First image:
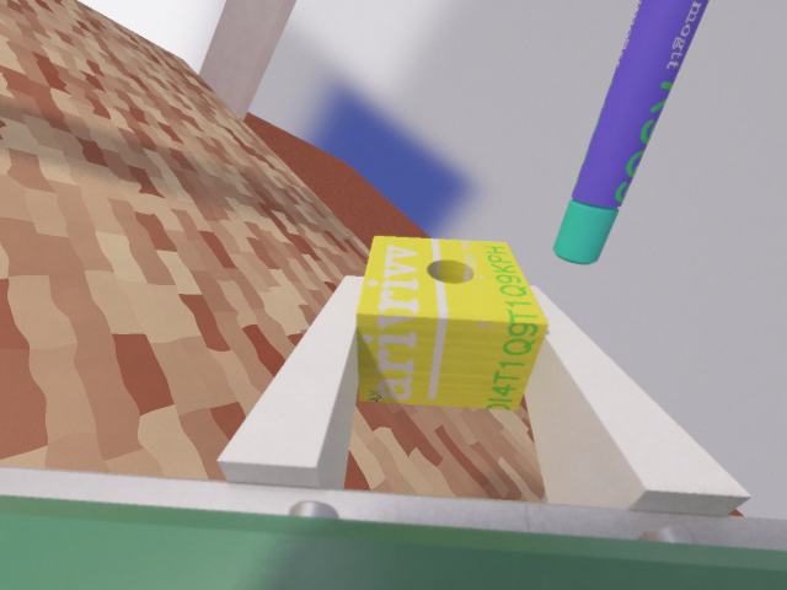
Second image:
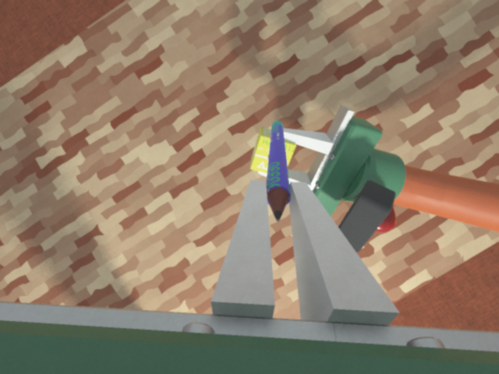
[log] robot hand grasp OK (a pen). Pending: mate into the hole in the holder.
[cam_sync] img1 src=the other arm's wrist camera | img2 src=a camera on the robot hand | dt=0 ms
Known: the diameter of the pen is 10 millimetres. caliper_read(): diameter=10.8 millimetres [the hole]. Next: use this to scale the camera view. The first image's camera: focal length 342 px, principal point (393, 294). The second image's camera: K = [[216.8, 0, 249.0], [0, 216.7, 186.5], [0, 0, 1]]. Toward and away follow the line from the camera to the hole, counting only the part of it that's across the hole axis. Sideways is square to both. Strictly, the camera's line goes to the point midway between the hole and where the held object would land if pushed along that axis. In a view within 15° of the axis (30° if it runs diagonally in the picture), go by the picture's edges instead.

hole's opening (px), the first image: (450, 271)
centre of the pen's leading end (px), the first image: (573, 257)
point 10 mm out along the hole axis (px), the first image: (456, 229)
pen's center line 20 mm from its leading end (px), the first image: (607, 169)
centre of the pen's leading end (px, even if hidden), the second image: (277, 126)
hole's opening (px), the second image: (273, 157)
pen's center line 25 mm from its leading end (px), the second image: (277, 133)
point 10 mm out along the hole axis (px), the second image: (273, 161)
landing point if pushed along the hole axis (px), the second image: (277, 125)
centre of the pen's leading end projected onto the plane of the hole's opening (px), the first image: (570, 264)
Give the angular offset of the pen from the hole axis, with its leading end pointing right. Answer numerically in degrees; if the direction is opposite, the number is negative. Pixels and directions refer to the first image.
-2
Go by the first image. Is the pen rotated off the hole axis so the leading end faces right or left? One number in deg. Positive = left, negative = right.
+2
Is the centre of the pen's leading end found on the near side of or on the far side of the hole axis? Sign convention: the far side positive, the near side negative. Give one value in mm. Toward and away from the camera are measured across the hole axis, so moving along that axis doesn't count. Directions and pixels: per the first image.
+15.8
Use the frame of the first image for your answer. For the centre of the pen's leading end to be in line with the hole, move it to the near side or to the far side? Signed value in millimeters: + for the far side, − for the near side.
-15.8
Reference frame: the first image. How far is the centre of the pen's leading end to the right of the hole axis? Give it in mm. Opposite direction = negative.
+25.6
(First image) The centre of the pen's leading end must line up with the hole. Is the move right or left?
left
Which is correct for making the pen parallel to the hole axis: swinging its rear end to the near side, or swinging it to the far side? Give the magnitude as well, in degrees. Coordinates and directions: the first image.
6° to the near side
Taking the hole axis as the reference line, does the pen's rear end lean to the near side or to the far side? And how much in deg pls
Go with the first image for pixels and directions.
6° to the far side
